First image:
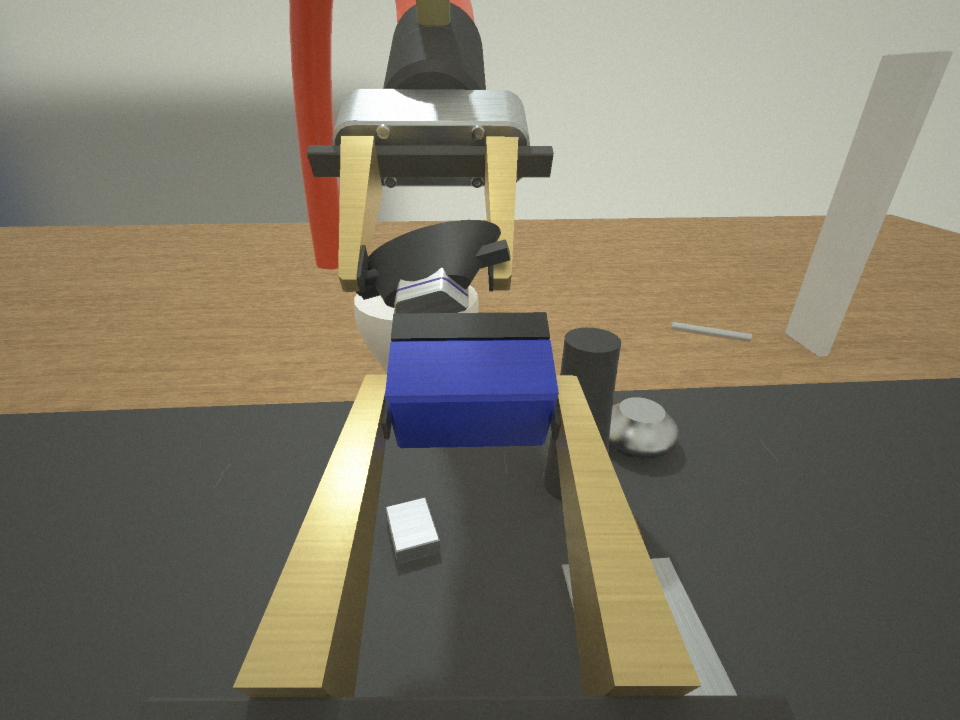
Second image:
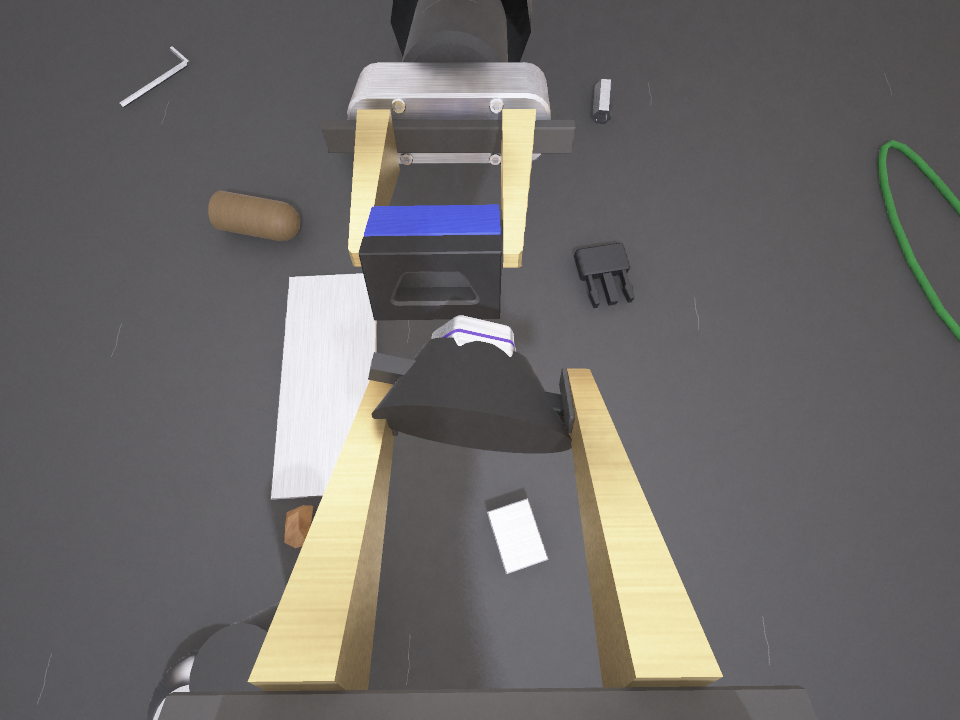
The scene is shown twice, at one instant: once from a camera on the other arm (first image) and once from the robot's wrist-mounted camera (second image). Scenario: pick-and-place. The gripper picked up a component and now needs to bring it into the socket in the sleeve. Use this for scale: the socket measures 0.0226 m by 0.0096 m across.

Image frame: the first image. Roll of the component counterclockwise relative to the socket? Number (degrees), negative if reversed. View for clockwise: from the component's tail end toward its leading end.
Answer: -19
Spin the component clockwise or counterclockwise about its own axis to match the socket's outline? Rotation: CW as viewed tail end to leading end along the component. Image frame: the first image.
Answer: counterclockwise
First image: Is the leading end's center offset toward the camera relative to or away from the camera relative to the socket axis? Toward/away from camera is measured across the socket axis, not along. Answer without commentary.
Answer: away
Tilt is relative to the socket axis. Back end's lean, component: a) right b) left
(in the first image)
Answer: a
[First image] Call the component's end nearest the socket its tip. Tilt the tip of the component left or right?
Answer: Right
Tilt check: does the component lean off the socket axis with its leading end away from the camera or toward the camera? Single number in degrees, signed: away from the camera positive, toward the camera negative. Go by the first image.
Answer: -7
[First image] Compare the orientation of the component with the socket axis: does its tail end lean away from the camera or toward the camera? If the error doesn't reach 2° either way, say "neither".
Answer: away
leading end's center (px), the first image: [425, 308]
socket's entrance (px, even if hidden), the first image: [470, 342]
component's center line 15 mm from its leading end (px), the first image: [428, 274]
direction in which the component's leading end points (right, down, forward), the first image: [0.01, 0.73, -0.69]
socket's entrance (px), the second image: [433, 288]
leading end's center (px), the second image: [479, 331]
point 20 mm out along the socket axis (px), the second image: [428, 342]
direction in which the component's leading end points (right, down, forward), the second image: [0.01, -0.81, 0.59]
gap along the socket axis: 14.0 mm
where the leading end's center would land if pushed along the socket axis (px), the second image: [479, 295]
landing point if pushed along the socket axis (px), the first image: [423, 348]
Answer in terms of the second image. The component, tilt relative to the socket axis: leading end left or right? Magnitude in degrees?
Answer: 1° right
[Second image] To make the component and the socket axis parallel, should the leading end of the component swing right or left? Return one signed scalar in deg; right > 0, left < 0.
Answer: -1
